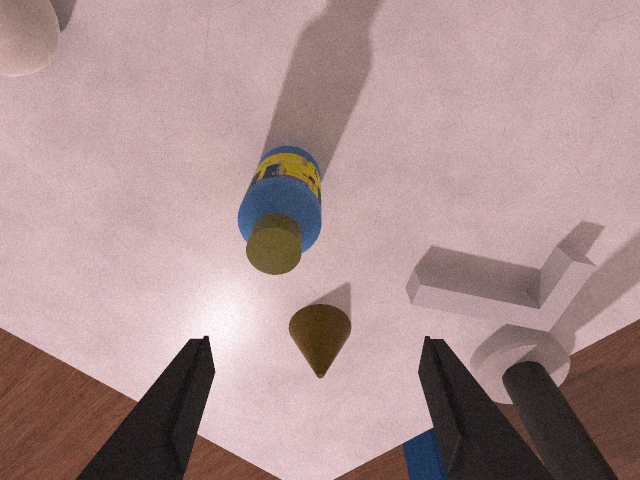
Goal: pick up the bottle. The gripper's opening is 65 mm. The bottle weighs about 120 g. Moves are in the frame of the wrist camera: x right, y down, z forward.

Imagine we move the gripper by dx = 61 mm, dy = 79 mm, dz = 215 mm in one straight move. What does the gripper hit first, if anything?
Nothing

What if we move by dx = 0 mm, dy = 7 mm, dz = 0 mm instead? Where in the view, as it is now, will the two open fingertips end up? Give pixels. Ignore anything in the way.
(212, 376) and (421, 376)

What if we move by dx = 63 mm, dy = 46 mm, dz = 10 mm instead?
(406, 479) and (597, 479)
